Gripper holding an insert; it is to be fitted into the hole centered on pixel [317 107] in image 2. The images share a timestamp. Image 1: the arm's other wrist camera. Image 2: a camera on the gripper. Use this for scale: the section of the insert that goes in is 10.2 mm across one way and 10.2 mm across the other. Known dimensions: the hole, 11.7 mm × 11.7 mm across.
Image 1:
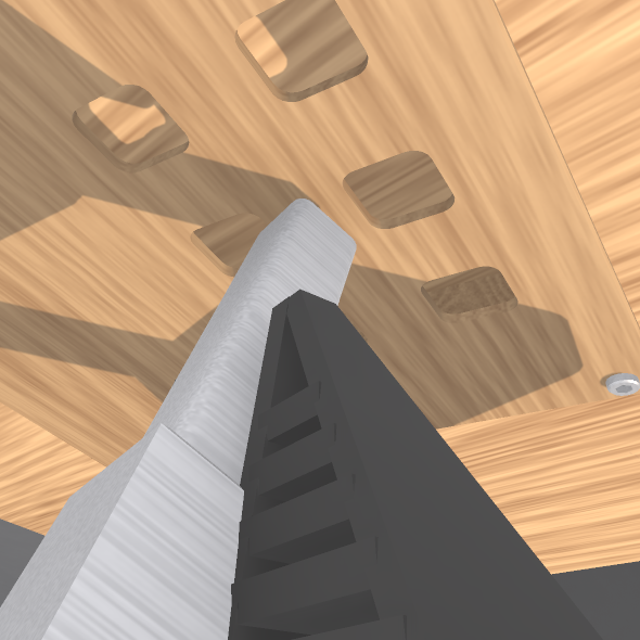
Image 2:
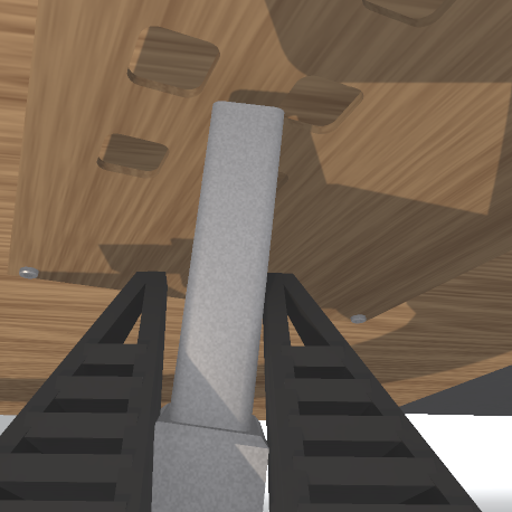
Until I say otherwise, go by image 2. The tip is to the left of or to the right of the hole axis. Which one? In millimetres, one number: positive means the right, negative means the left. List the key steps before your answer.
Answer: Tip at x=247, y=118, hole at x=317, y=107
Gap along the axis ≈ 5.0 mm
Pushed straight in, it lands at x=246, y=93
Its miss has a component of 69.5 px to the left
Scale that way ≈ 6.44 px/mm
Offset = 69.5 / 6.44 = 10.8 mm
=> -10.8
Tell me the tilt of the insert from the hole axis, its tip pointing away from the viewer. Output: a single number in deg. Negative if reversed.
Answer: -17
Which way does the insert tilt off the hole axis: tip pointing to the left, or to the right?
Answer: right
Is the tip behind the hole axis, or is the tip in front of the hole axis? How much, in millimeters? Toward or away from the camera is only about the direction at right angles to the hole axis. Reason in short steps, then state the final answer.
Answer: Image 2: tip at x=247, y=118, hole at x=317, y=107
Image 1: tip at x=305, y=243, hole at x=240, y=246
Let g be the gap along the axis, d the offset away from image 2's camera, and s the offset to the right in image 2
s ≈ -10.8 mm
In image 2 it looks -0.2 mm out along the axis: 0.75 g + 0.66 d + 0.06 s = -0.2
In image 1 it looks 8.2 mm across the axis (right is positive): -0.95 d - 0.32 s = 8.2
Solving: g = 5.0 mm, d = -5.0 mm
=> 5.0 mm in front
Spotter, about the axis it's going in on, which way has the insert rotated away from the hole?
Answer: Counterclockwise
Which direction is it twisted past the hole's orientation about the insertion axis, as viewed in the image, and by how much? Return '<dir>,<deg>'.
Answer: counterclockwise,21
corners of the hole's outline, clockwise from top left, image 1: x=183, y=234, x=252, y=208, x=296, y=259, x=230, y=280
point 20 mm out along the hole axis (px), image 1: x=221, y=370
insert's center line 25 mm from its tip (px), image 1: x=248, y=370
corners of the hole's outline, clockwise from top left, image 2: x=304, y=71, x=370, y=92, x=328, y=136, x=268, y=120
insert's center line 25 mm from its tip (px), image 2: x=226, y=286
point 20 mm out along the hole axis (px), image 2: x=333, y=215
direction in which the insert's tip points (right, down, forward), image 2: [0.13, -0.97, 0.23]
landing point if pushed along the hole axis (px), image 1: x=308, y=215
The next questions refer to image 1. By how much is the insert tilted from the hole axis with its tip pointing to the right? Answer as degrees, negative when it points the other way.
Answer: +12
